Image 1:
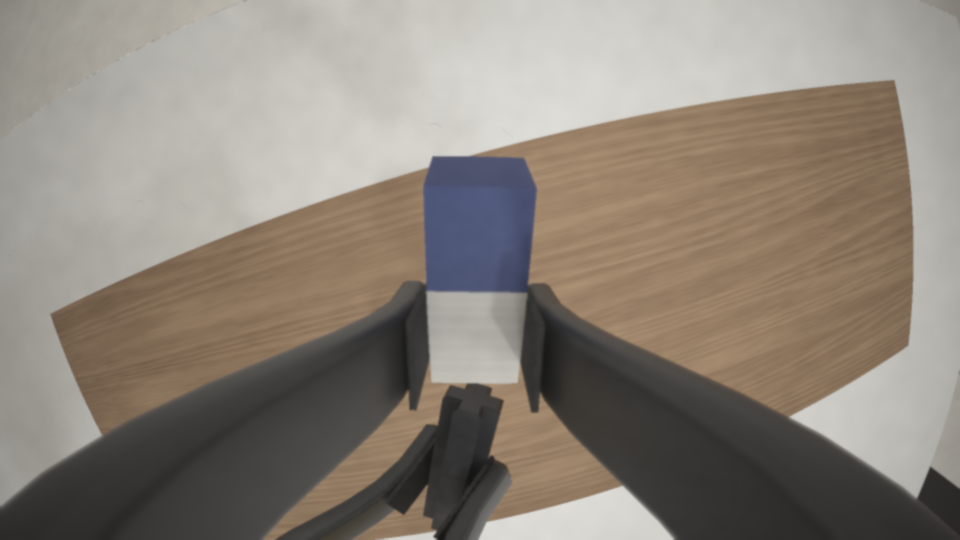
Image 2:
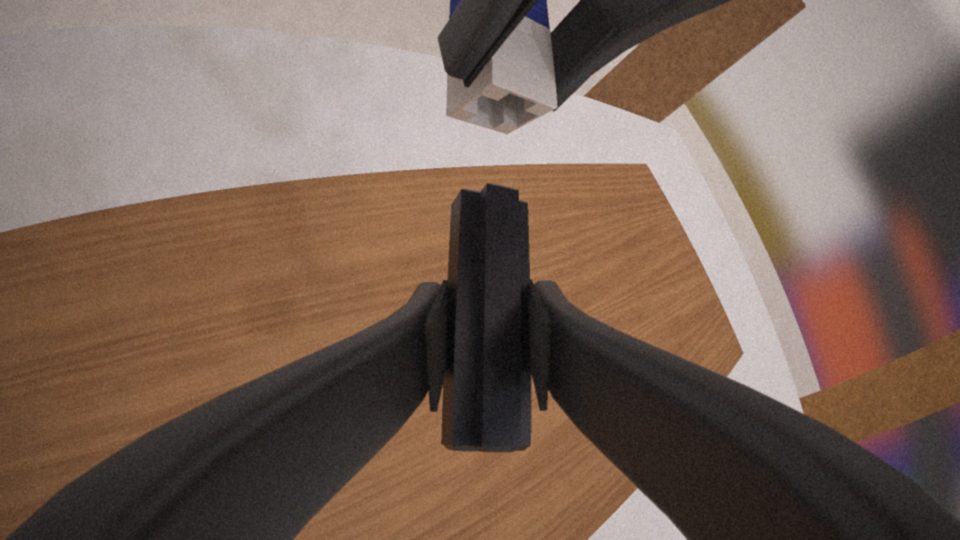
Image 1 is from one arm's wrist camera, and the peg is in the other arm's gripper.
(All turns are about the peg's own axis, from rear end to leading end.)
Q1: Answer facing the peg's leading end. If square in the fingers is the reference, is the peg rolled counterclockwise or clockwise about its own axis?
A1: Counterclockwise

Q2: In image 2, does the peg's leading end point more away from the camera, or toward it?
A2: Away
